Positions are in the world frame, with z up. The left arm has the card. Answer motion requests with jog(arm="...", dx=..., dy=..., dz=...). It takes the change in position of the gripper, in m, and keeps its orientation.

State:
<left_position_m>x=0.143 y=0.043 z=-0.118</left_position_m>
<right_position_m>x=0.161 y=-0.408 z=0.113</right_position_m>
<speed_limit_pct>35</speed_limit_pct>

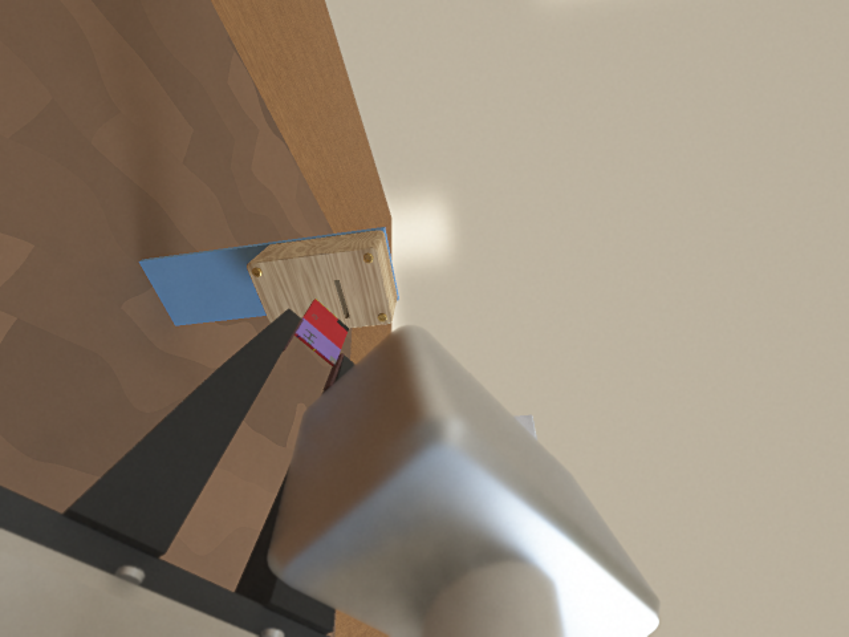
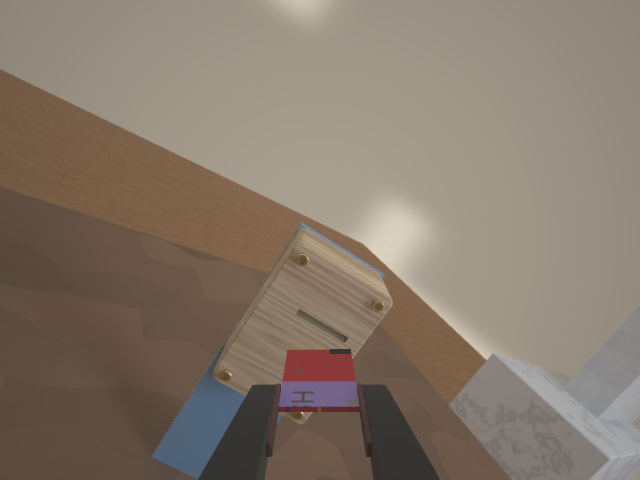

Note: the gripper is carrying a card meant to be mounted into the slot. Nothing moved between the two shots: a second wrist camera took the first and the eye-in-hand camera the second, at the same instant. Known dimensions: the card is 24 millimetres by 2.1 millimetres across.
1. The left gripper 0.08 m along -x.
jog(arm="left", dx=-0.080, dy=0.000, dz=0.000)
